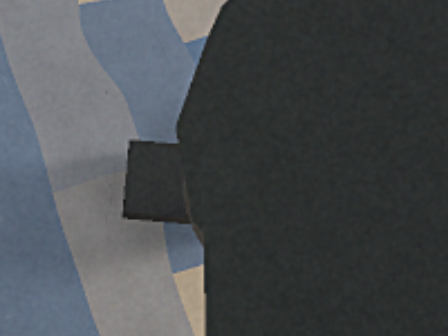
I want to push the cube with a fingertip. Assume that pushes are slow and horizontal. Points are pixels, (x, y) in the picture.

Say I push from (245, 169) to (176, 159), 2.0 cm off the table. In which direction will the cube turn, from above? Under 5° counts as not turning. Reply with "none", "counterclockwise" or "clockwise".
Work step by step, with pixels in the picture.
In the picture, it goes mostly left.
The center of mass is at (160, 183).
The push's line passes above the center of mass.
Pushing left, above the center of mass, turns it counterclockwise.
Answer: counterclockwise
